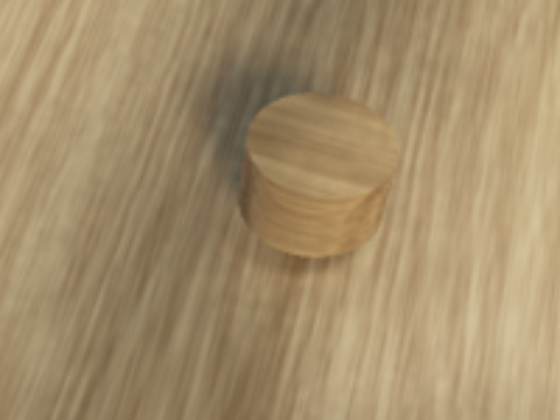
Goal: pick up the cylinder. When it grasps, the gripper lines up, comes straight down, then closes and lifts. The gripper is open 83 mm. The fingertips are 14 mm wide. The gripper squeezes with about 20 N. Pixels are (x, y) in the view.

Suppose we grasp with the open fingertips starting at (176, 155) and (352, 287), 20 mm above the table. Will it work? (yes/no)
no
